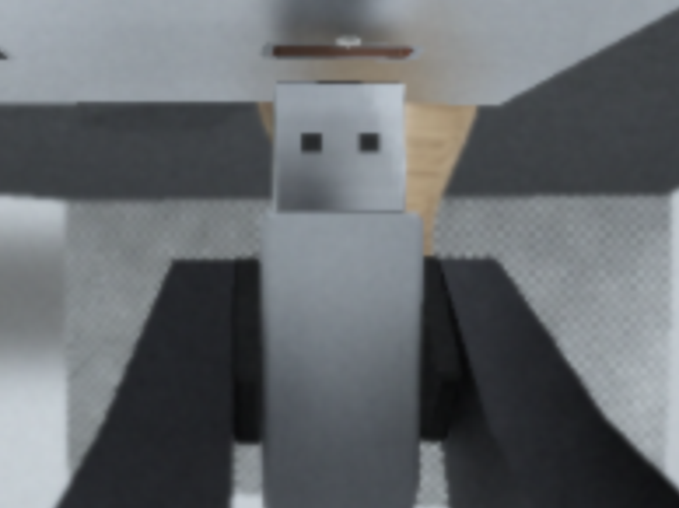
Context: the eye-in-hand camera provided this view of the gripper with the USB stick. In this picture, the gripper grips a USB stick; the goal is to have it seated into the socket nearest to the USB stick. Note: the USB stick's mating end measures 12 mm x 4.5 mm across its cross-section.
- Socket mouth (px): [342, 51]
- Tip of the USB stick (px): [337, 84]
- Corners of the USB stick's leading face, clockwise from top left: [273, 80], [404, 81], [396, 89], [272, 88]
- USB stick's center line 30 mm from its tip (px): [337, 406]
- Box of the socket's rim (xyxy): [271, 45, 416, 58]
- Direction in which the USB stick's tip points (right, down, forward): [0.00, -1.00, 0.01]
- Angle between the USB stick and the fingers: 49°
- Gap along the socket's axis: 2.6 mm
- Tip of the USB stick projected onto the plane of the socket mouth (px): [337, 57]
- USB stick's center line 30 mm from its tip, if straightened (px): [336, 406]
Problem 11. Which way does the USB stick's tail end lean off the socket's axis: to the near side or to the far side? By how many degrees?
0°
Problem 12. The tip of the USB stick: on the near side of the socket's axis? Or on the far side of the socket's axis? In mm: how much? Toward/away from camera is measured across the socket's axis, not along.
Far side, 2.5 mm
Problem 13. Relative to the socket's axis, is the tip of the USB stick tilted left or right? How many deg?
0°
